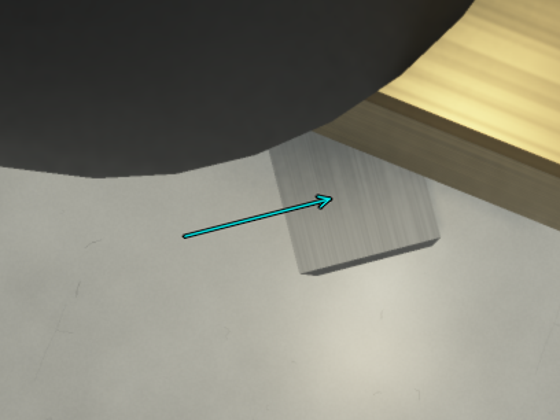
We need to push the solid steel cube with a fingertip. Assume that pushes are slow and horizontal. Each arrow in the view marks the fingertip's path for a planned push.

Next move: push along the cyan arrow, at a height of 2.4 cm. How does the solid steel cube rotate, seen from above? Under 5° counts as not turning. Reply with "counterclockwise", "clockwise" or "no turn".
no turn

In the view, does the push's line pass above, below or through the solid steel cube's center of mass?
Through it

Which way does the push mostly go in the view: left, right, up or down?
right

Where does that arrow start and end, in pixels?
From [184, 236] to [329, 199]
